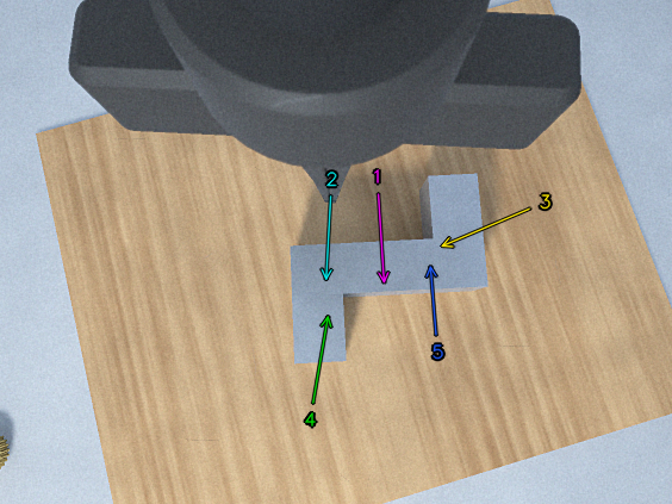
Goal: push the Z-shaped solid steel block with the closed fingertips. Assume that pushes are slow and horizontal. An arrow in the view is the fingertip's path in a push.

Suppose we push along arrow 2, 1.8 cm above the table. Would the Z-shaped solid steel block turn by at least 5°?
Yes
